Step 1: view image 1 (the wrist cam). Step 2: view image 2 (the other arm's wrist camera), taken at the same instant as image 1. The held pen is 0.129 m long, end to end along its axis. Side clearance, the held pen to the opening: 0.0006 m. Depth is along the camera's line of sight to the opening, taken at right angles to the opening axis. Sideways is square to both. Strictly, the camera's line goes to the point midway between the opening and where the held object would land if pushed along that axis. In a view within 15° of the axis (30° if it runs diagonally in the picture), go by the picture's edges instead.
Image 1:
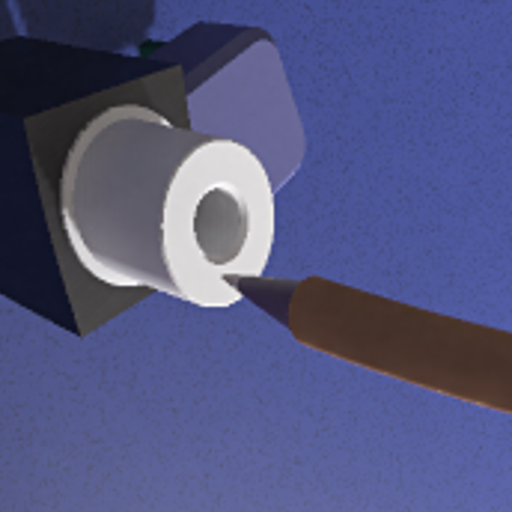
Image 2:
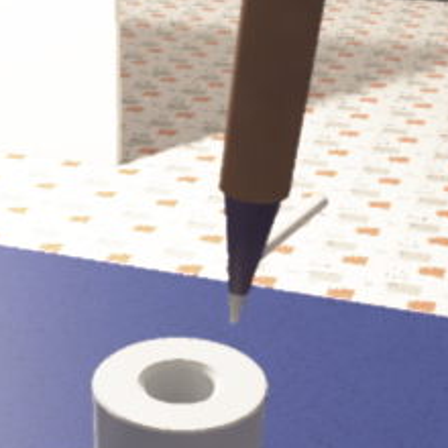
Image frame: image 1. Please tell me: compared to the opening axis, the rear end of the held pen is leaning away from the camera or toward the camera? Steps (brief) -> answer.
If it were straight, the held pen would be seen about 45° from end-on
It's seen about 43° from end-on
Its rear end leans 45 - 43 = 2° toward the camera, so its leading end points away from the camera
=> Toward

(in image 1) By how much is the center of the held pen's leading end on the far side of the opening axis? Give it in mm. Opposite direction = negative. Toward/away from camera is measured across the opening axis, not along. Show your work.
Image 1: leading end at (223, 276), opening at (221, 223)
Image 2: leading end at (233, 321), opening at (180, 380)
Let g be the gap along the axis, d the offset away from image 1's camera, and s the offset downward in image 1
s ≈ 7.6 mm
In image 1 it looks 1.5 mm out along the axis: 0.7 g + 0.71 d - 0.03 s = 1.5
In image 2 it looks 7.5 mm across the axis (right is positive): -0.91 d + 0.42 s = 7.5
Solving: g = 7.3 mm, d = -4.7 mm
=> -4.7

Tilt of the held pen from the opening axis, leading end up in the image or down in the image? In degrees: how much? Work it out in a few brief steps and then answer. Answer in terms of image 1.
Leading end at (223, 276)
30 mm back along its center line: (376, 332)
If it were straight, that would be at (383, 321)
The difference has a component of 12.4 px down in the image
At about 7.71 px/mm, that's 12.4 / 7.71 = 1.6 mm
Its rear end leans asin(1.6 / 30) = 3° that way, so its leading end points up in the image
=> 3° up
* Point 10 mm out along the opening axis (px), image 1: (266, 235)
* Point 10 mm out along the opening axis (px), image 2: (182, 318)
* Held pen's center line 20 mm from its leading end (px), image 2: (255, 178)
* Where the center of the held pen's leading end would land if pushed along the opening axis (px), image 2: (229, 365)
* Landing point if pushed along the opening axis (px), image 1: (192, 266)
